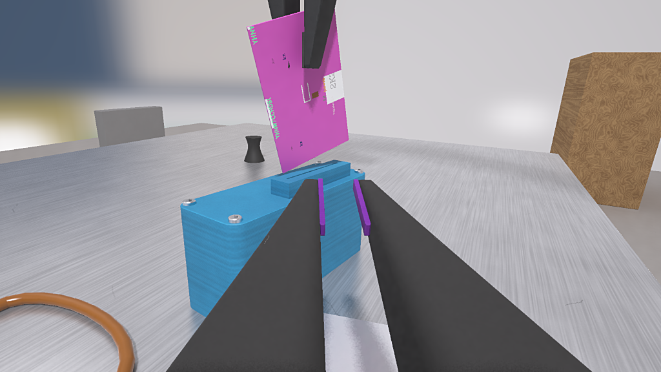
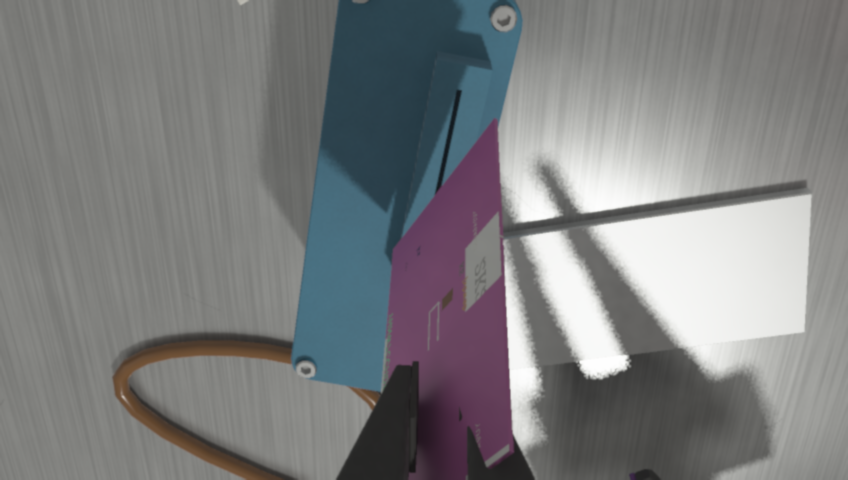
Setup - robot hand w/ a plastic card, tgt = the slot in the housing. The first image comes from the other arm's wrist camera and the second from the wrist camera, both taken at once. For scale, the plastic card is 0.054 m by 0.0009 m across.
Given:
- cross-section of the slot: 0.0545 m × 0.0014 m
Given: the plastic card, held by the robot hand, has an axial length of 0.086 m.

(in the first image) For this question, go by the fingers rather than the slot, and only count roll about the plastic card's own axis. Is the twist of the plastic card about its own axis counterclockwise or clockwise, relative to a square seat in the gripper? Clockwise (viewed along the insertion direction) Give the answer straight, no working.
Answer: clockwise
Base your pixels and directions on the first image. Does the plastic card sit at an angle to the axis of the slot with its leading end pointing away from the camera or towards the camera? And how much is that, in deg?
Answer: away, 18°
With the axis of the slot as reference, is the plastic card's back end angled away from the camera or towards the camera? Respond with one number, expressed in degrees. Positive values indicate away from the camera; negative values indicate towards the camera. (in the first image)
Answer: -18
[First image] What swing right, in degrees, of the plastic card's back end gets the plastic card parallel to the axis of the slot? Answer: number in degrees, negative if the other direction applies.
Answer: 9
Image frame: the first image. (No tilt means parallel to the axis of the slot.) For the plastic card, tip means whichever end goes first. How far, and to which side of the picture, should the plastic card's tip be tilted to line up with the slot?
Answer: 9° to the left
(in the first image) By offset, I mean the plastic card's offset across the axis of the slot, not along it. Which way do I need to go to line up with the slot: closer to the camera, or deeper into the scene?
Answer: Closer to the camera.
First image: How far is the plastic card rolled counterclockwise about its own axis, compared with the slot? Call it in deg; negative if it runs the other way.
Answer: -18
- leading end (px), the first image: (317, 155)
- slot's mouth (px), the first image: (314, 170)
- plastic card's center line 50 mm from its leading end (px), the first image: (304, 81)
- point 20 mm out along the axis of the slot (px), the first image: (315, 139)
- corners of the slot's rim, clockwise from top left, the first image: (287, 178), (335, 162), (337, 163), (288, 178)
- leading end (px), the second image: (440, 189)
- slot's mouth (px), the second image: (439, 185)
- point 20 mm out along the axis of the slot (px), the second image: (438, 216)
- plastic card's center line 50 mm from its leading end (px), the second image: (435, 349)
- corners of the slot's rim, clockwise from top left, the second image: (456, 92), (461, 93), (423, 269), (418, 268)
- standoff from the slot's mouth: 9.0 mm
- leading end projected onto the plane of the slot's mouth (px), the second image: (440, 176)
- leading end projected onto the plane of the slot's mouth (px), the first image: (317, 169)
